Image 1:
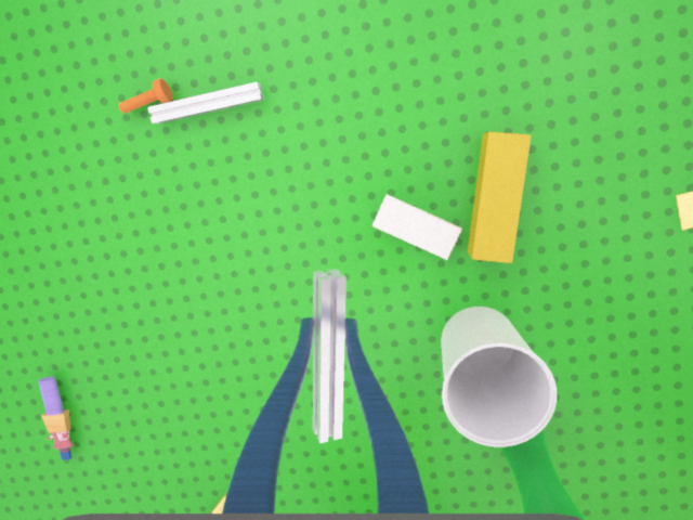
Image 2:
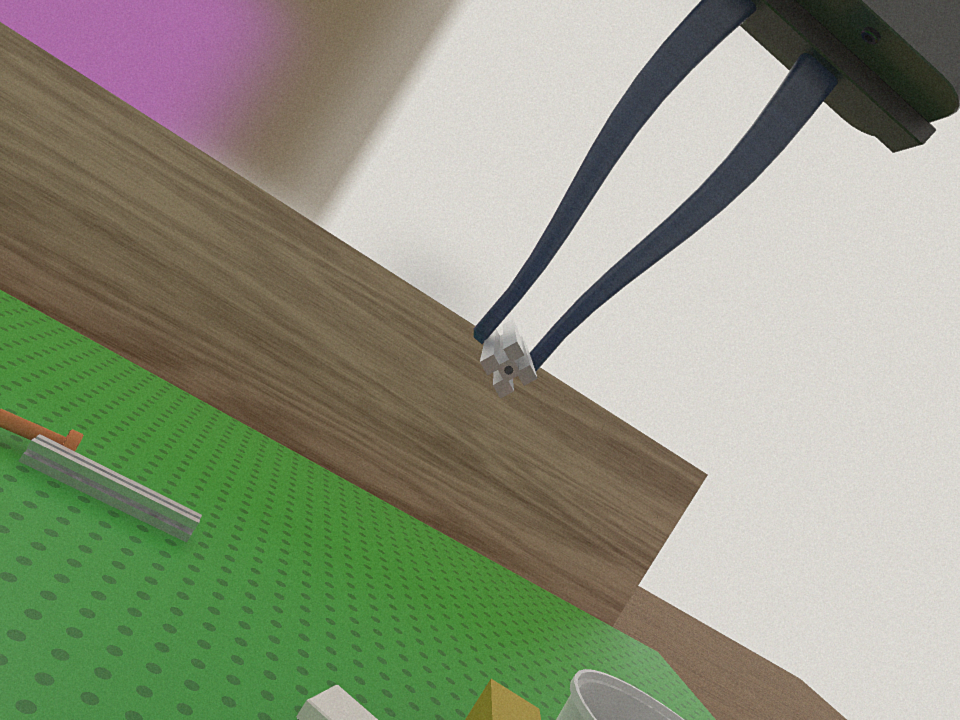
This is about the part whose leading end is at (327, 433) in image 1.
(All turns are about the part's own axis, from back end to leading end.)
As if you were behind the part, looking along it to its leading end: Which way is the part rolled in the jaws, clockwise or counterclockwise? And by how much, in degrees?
21° counterclockwise
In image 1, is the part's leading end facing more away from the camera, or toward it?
away
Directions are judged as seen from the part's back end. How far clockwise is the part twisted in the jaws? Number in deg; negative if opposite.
-21
